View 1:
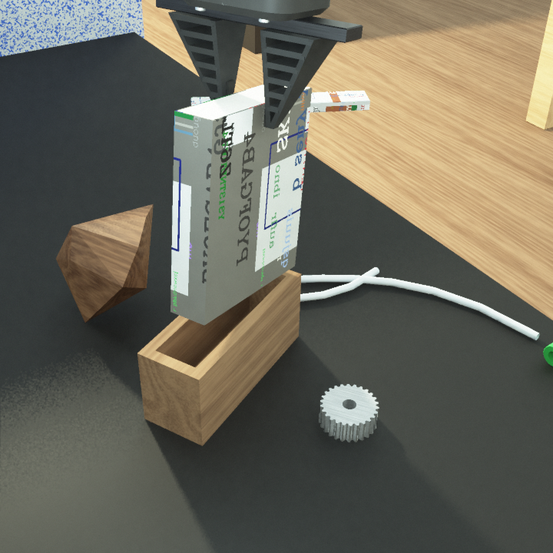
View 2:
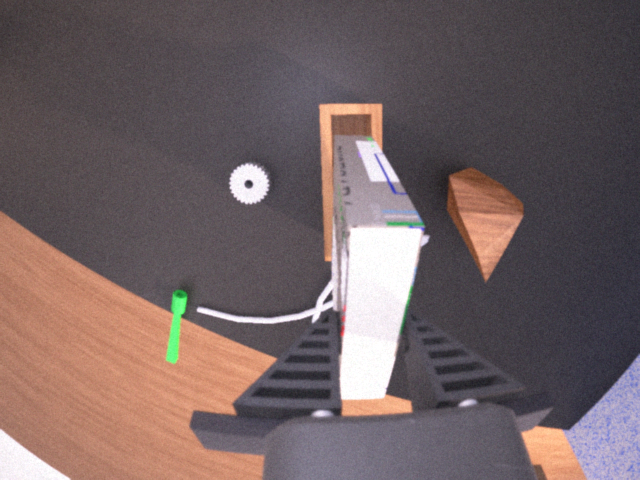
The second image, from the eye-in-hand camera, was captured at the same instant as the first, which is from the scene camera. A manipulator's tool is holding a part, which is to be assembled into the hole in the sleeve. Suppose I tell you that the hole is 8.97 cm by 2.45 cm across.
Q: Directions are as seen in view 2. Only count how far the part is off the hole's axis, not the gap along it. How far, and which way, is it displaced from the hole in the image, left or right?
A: 1 mm left

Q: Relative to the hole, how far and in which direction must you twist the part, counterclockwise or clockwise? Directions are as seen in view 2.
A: Twist it 2° counterclockwise.

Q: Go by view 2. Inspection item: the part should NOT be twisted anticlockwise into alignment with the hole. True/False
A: False

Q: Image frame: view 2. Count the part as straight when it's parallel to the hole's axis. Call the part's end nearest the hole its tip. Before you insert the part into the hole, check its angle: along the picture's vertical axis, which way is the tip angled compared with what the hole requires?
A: Up

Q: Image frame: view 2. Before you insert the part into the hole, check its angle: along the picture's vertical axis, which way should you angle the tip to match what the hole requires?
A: Down

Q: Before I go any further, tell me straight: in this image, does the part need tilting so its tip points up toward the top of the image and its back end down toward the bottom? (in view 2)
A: No

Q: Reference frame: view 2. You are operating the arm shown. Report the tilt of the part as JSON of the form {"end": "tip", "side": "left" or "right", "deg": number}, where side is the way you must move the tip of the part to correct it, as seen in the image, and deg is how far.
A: {"end": "tip", "side": "right", "deg": 2}

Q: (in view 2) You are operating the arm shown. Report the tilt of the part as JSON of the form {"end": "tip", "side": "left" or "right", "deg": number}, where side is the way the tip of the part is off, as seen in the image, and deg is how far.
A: {"end": "tip", "side": "left", "deg": 2}

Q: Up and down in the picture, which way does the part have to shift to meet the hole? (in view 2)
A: Up

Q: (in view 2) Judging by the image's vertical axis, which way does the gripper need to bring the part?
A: Up

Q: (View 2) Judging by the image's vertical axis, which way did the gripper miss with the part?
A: Down
